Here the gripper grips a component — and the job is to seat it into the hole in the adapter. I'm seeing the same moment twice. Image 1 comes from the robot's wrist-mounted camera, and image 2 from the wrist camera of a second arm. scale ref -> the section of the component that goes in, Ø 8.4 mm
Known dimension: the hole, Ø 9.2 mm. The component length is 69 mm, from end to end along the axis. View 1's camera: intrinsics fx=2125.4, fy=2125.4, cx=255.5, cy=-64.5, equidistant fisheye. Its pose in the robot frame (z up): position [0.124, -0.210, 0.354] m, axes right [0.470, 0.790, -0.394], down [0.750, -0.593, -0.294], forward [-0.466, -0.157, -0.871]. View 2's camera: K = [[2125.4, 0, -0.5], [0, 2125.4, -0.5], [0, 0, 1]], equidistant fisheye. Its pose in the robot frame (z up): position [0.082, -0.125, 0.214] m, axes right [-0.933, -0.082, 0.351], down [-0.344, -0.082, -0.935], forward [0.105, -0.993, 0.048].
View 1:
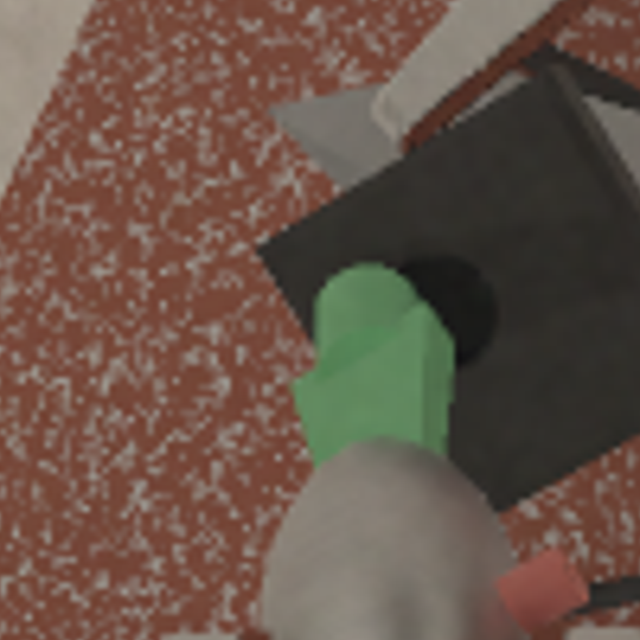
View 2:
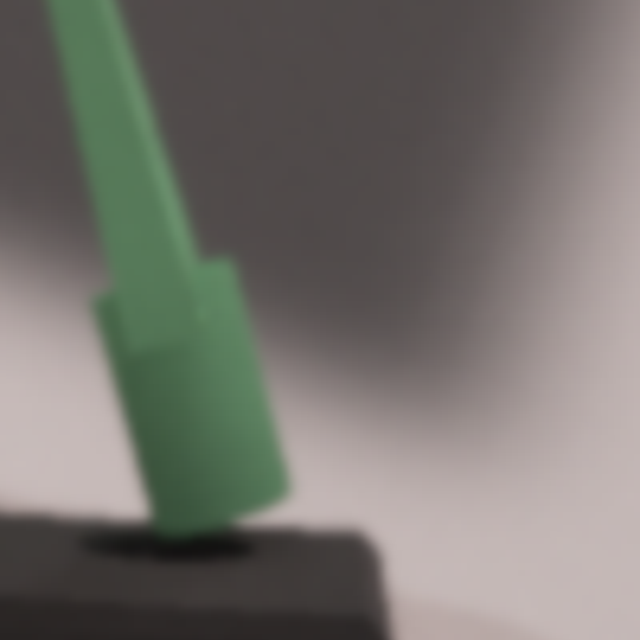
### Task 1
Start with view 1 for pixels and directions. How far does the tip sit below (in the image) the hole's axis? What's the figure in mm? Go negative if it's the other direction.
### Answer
0
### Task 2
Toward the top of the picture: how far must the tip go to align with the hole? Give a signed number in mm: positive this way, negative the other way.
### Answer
0
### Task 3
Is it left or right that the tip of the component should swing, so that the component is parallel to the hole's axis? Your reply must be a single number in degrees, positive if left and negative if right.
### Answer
-12
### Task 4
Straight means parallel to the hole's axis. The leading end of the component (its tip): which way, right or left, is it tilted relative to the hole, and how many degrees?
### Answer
Left, 12°
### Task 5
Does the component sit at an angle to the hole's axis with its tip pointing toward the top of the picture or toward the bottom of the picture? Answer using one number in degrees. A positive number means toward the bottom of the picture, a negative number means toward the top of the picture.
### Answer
-13
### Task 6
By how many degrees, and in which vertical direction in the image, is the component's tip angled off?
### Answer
13° up
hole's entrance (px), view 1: (435, 315)
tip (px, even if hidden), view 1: (368, 312)
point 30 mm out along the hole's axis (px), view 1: (369, 374)
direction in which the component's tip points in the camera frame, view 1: [0.02, -0.19, 0.98]
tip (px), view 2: (224, 512)
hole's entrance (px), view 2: (165, 545)
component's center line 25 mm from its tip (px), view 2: (107, 92)
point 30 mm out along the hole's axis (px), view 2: (187, 6)
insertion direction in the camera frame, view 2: [-0.04, 1.00, -0.08]
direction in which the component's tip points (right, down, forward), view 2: [0.27, 0.96, -0.07]
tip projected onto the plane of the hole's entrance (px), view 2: (222, 535)
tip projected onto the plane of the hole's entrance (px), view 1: (371, 310)
